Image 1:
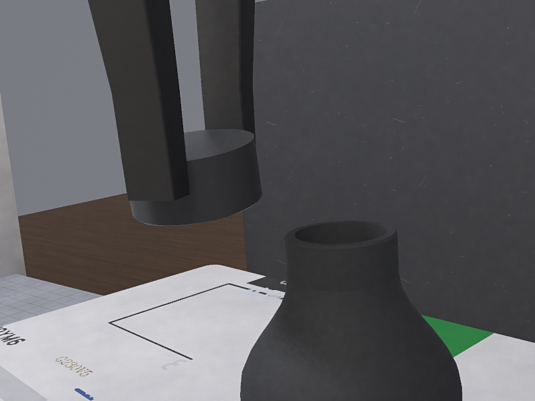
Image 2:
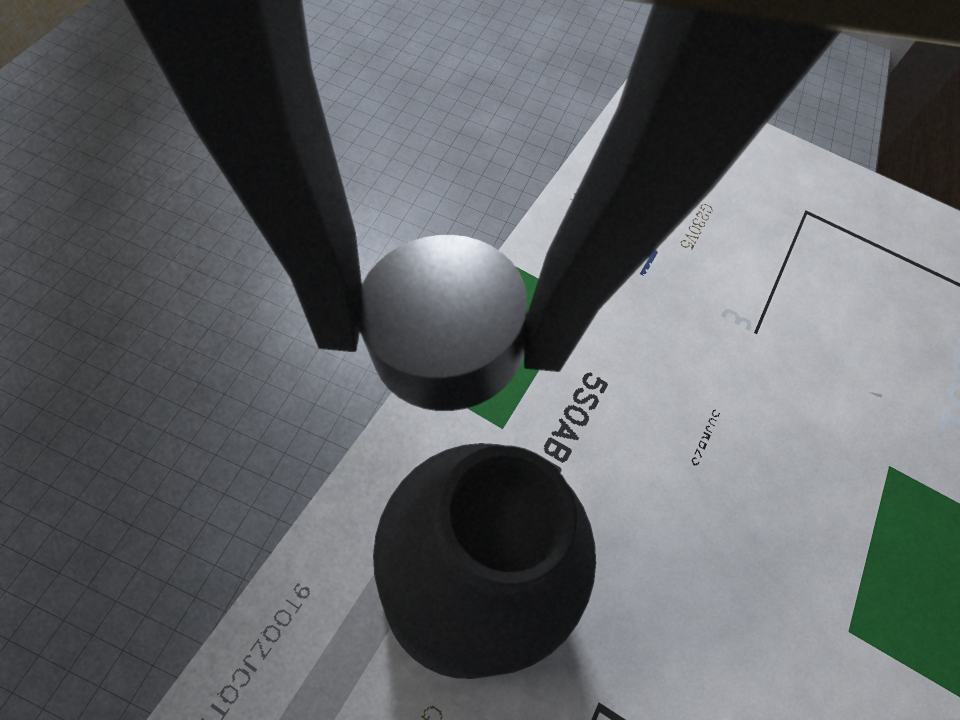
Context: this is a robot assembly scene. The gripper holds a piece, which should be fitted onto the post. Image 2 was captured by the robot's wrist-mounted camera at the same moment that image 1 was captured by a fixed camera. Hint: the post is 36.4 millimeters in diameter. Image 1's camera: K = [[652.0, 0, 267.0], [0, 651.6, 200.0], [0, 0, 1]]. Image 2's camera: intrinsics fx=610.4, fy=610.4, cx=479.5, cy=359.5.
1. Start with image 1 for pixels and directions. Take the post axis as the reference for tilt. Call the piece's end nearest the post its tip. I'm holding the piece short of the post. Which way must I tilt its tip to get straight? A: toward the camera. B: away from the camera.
A
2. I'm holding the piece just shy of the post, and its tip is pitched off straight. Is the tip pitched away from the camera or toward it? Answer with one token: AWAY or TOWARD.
AWAY
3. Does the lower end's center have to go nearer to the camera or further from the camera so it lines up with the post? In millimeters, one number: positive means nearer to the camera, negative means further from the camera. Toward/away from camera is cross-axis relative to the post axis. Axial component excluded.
-4
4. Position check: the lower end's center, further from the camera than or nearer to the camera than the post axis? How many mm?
nearer, 4 mm
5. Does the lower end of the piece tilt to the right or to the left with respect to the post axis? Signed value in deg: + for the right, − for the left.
3
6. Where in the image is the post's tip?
(340,232)
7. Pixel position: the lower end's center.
(197,202)
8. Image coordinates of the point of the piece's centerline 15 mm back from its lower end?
(189,156)
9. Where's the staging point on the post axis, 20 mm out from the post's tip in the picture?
(336,171)
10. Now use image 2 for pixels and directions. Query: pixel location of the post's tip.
(508,511)
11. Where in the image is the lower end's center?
(448,341)
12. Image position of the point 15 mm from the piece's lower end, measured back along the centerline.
(442,309)
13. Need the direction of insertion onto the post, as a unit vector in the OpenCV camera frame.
[-0.10, 0.47, 0.88]
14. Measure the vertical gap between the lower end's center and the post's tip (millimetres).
14 mm
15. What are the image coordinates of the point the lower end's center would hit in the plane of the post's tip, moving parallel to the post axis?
(445,365)
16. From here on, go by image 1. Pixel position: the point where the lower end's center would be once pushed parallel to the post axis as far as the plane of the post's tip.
(201,245)
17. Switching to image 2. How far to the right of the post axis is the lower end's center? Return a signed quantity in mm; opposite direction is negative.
-26
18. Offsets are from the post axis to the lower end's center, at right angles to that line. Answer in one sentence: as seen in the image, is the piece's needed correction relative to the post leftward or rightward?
Its needed correction is rightward.
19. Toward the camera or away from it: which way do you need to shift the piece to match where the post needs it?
Toward
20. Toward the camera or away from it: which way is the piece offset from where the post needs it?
Away
